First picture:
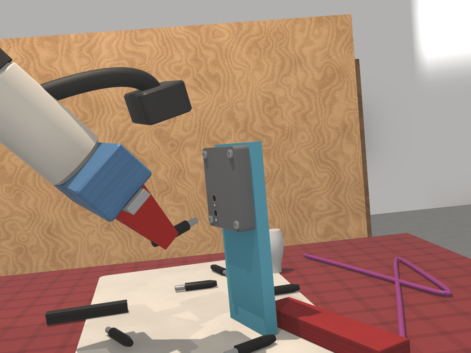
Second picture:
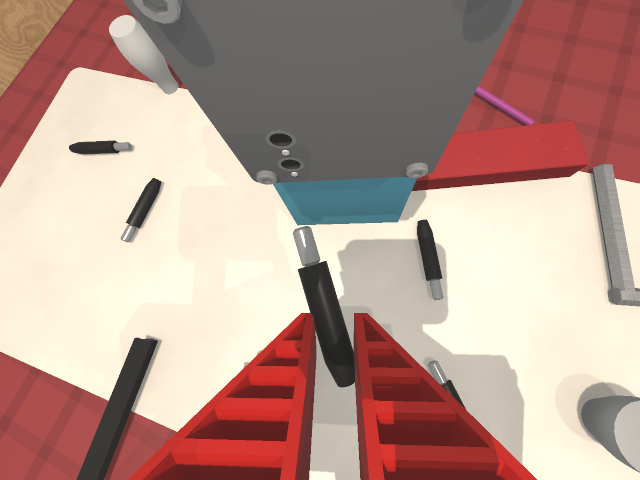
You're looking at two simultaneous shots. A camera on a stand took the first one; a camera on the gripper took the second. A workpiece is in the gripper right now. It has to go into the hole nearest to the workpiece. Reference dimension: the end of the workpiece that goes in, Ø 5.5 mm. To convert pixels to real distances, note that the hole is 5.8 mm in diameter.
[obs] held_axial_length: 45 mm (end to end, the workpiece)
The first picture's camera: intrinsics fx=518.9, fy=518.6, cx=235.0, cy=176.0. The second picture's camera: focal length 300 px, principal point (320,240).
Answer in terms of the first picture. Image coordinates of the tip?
(196,219)

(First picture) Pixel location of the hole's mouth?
(215,213)

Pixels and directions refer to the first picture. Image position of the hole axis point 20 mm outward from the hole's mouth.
(193,216)

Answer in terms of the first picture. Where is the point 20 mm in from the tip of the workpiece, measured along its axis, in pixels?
(178,230)

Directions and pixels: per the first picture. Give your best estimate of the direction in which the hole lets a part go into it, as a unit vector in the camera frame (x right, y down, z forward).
[0.88, -0.11, 0.46]

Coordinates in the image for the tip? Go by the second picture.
(301,227)

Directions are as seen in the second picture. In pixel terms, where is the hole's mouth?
(290,164)

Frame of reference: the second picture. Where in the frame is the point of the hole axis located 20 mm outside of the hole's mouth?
(288,229)

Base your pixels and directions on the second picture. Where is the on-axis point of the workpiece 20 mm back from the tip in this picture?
(321,295)

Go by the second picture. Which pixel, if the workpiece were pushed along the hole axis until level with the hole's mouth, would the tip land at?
(302,167)

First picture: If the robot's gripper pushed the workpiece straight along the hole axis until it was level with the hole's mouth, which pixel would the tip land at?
(217,216)

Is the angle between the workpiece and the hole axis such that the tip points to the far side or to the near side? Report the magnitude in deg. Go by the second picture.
Near side, 11°

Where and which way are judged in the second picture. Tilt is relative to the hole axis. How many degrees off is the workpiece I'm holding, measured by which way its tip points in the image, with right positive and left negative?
-18°

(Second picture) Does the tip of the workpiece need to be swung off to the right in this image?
Yes.
